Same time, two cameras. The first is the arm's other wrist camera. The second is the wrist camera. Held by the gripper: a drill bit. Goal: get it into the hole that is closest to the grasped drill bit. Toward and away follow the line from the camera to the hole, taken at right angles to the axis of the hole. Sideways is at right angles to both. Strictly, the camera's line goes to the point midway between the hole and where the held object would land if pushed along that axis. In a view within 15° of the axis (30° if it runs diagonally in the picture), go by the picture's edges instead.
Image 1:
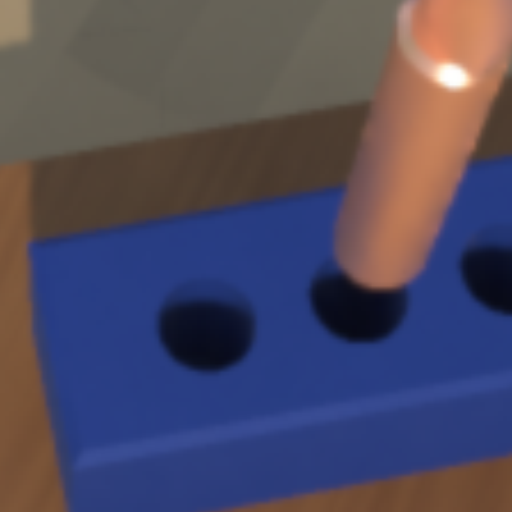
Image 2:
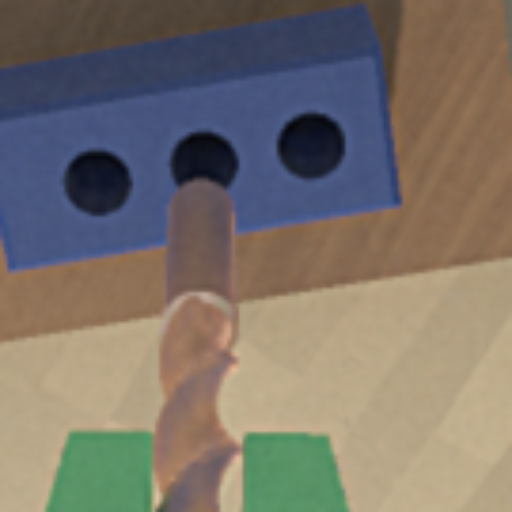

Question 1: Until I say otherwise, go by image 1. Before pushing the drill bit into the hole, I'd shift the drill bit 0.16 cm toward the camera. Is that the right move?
Not yet. That move goes the wrong way. Shift the drill bit 0.16 cm away from the camera. Then guide it straight in.
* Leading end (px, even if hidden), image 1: [379, 246]
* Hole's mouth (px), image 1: [359, 296]
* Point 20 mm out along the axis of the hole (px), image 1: [380, 234]
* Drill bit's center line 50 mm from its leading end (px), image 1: [451, 44]
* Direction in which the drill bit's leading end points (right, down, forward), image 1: [0.00, 0.44, 0.90]
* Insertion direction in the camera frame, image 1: [0.00, 0.44, 0.90]
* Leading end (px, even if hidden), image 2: [201, 209]
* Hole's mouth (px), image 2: [204, 164]
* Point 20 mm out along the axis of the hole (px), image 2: [203, 199]
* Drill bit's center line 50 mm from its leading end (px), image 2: [199, 320]
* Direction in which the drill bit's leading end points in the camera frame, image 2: [-0.01, -0.43, 0.90]
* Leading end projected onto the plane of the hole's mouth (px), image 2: [201, 173]
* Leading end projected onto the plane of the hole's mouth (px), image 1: [357, 309]
